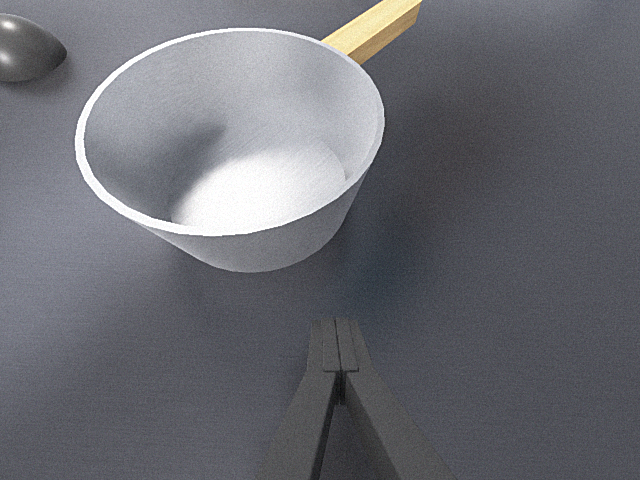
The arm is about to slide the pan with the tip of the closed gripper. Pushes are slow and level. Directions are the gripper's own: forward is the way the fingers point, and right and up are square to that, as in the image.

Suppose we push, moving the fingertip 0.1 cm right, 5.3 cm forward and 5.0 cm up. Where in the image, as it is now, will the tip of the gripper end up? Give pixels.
[330, 201]

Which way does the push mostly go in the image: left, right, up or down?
up

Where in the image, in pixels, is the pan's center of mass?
[259, 157]

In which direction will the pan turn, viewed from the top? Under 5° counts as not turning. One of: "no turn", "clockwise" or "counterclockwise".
counterclockwise
